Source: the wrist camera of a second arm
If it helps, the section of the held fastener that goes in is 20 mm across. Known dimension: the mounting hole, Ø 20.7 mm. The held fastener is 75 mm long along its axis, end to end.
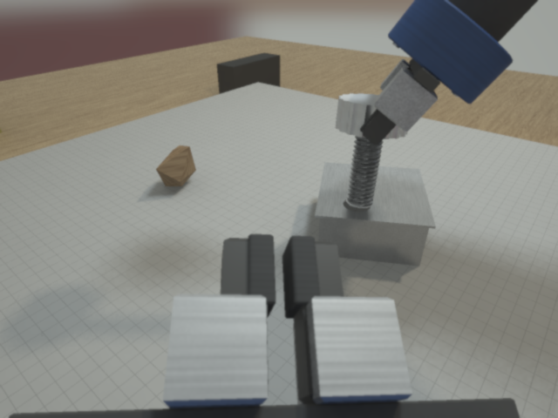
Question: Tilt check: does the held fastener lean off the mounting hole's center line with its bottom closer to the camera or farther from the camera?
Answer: Closer
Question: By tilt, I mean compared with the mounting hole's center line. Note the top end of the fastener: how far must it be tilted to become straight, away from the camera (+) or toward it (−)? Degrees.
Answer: -8°
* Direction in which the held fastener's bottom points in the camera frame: [-0.05, 0.90, 0.43]
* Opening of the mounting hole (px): (356, 204)
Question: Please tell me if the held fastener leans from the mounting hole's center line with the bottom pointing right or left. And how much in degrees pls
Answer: 2° left
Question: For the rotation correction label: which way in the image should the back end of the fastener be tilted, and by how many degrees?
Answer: Left, 2°
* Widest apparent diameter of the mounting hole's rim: 28 px
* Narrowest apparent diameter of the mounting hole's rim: 14 px
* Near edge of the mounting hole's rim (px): (355, 211)
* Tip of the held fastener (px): (359, 203)
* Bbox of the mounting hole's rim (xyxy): [343, 197, 370, 212]
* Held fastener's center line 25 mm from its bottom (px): (364, 171)
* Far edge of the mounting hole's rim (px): (357, 197)
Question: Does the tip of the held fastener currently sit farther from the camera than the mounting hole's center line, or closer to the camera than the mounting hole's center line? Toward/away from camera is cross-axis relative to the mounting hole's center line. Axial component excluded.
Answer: Closer
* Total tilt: 8°
